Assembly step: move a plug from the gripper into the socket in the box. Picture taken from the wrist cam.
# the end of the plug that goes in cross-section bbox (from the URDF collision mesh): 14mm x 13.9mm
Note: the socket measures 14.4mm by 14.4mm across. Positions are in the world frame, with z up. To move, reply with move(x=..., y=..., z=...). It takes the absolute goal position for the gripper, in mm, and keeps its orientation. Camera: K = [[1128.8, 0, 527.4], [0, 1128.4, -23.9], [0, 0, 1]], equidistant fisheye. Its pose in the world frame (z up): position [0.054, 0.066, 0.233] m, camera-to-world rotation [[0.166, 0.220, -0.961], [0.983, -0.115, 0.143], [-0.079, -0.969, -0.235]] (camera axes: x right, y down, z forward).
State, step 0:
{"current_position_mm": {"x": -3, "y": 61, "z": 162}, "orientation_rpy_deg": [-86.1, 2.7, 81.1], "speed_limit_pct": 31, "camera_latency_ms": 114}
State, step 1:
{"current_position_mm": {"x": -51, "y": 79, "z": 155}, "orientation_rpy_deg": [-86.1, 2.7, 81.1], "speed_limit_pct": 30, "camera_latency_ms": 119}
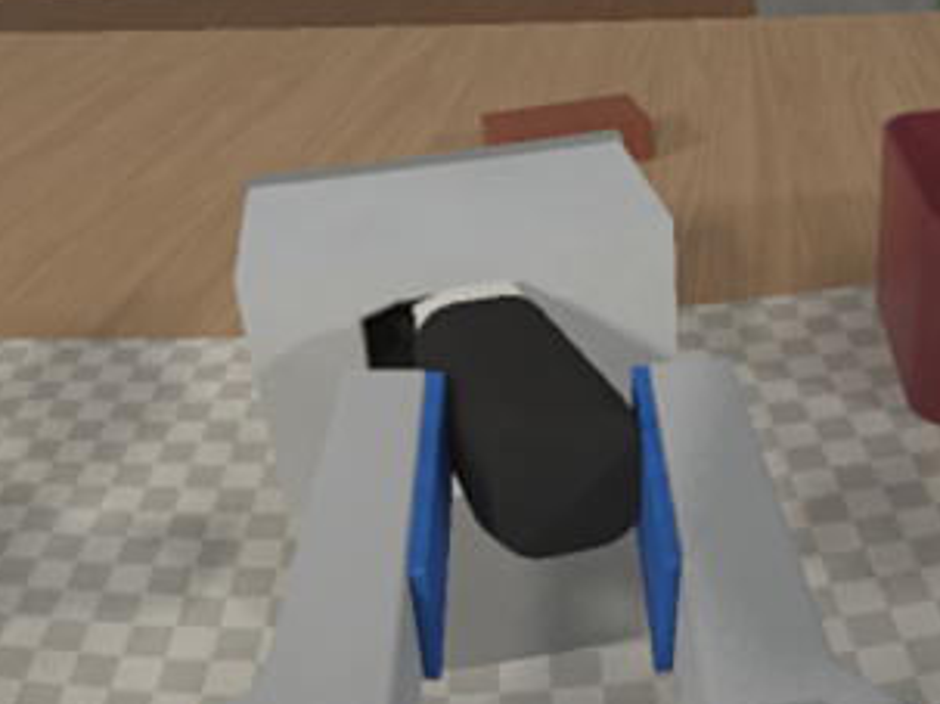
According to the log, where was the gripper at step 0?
{"x": -3, "y": 61, "z": 162}
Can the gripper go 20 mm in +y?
move(x=-51, y=99, z=155)
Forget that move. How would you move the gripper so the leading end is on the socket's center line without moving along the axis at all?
move(x=-51, y=71, z=149)
